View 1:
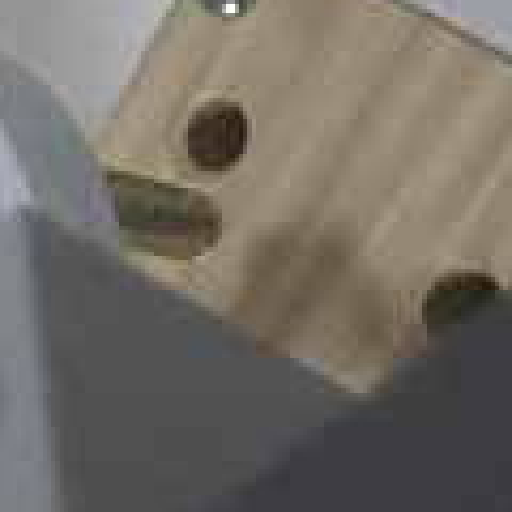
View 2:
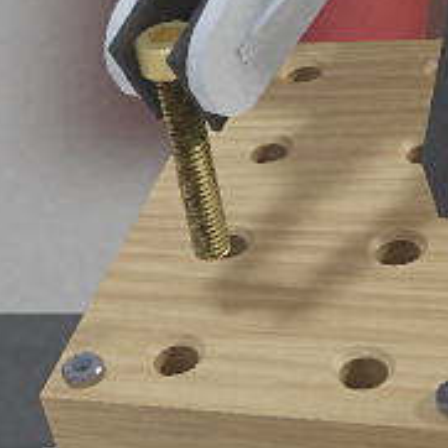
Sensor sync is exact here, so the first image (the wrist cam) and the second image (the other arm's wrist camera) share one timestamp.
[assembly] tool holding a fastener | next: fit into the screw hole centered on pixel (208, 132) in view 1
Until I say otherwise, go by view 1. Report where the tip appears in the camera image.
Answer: [195, 226]
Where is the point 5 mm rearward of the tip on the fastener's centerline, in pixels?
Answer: [158, 218]
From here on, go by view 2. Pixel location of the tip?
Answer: [212, 250]
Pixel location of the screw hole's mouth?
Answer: [174, 354]
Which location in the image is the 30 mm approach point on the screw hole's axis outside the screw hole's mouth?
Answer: [134, 194]
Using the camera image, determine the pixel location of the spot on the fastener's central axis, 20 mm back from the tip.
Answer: [189, 140]
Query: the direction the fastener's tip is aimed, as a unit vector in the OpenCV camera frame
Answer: [0.21, 0.81, 0.55]
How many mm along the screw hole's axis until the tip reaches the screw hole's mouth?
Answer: 11 mm
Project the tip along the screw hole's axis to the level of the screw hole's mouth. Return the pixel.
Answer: [224, 307]
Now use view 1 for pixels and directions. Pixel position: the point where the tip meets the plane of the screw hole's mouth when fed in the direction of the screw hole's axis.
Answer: [272, 243]
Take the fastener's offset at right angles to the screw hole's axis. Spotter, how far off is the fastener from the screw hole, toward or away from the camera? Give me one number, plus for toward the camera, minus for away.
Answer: +10 mm
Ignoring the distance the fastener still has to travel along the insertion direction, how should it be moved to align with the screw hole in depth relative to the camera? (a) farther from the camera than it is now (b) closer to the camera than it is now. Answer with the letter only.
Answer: a
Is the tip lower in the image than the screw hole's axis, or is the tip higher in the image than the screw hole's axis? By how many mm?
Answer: 8 mm lower
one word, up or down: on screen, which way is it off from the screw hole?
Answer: down
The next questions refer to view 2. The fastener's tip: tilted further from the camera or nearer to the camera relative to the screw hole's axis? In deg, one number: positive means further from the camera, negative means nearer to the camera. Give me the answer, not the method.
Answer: 0
